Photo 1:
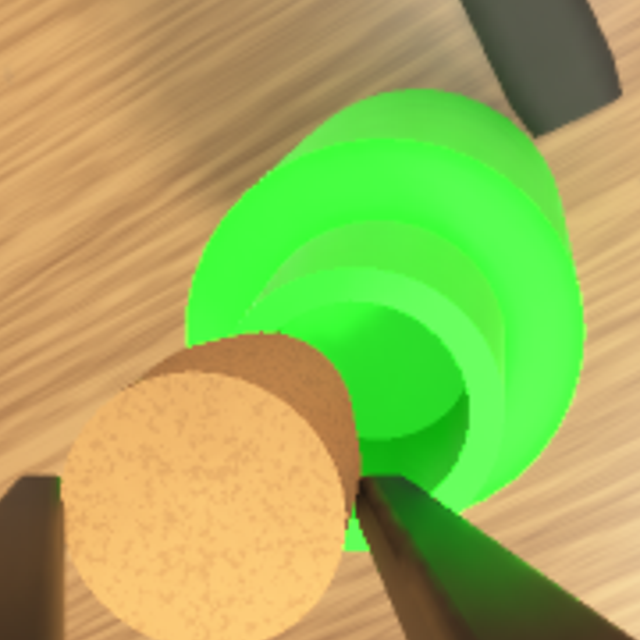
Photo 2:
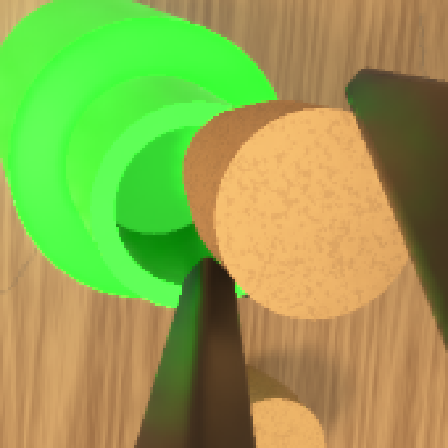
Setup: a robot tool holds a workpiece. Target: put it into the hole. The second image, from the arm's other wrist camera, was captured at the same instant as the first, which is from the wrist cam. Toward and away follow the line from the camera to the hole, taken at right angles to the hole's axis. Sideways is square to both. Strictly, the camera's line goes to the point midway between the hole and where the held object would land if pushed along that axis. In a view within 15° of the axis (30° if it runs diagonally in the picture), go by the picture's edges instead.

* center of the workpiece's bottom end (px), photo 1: (265, 417)
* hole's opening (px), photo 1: (354, 412)
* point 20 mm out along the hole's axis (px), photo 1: (336, 466)
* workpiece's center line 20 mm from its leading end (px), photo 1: (227, 472)
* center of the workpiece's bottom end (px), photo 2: (245, 170)
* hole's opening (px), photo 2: (195, 206)
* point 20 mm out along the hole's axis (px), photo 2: (227, 240)
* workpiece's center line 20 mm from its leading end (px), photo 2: (287, 196)
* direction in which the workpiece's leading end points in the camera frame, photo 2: [-0.20, -0.12, 0.97]
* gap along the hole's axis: 7 mm
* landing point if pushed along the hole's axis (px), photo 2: (233, 161)
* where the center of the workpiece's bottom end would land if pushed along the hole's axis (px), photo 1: (273, 400)

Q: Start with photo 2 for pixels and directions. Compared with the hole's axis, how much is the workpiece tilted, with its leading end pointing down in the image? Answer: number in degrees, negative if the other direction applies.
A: 2

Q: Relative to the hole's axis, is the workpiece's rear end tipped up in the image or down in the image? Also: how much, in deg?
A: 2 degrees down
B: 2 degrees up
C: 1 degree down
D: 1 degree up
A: B

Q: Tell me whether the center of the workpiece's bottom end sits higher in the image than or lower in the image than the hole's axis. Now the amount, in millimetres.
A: 6 mm higher

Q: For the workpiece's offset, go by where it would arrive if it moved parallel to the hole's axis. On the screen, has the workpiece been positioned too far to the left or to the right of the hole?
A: It has been positioned too far to the right.

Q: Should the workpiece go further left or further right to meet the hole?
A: left

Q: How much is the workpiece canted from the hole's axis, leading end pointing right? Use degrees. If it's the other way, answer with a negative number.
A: -1
